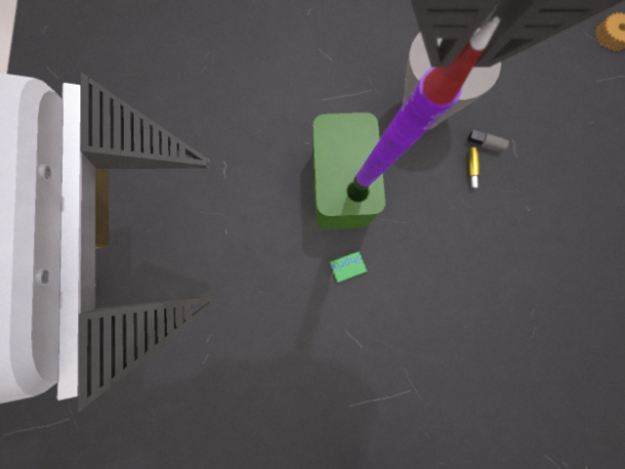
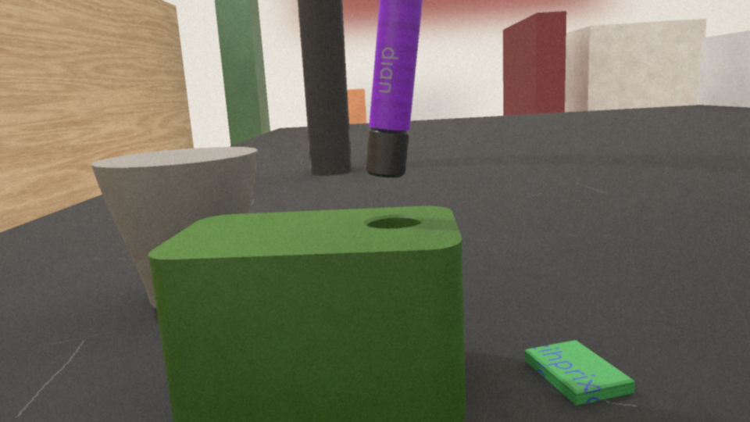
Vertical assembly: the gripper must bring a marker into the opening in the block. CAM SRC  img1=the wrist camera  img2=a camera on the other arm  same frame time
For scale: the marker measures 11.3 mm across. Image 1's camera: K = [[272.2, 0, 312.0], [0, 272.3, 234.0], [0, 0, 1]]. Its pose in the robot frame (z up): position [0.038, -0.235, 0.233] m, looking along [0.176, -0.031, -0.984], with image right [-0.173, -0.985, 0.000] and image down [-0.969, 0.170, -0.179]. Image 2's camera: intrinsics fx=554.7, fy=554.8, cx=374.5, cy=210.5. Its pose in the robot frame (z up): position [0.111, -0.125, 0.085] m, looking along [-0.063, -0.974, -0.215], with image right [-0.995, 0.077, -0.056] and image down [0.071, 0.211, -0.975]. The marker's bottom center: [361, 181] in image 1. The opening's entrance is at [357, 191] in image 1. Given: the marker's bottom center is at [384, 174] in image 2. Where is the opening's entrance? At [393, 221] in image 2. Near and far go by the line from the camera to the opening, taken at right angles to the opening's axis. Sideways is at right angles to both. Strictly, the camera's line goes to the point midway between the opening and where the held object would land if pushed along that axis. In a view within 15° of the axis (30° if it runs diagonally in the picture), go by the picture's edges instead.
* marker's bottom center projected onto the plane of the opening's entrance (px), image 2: [387, 221]
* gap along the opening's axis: 13.3 mm
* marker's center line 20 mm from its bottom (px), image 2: [391, 102]
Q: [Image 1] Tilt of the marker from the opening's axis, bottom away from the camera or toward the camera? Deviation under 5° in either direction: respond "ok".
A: away
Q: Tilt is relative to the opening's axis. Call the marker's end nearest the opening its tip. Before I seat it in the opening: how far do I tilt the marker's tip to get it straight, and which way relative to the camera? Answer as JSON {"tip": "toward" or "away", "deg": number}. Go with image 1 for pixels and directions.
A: {"tip": "toward", "deg": 7}
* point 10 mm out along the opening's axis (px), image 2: [392, 186]
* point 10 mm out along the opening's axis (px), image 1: [360, 186]
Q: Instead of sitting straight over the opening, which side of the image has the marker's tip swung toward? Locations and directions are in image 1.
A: Left
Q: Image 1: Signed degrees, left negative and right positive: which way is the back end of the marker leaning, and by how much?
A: +4°
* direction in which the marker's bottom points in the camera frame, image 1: [-0.01, 0.04, 1.00]
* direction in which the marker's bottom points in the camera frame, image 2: [-0.09, 0.97, 0.22]
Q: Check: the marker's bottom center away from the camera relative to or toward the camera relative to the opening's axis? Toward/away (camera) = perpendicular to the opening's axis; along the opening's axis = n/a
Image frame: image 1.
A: away
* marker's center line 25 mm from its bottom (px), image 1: [370, 171]
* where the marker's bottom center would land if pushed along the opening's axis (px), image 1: [358, 188]
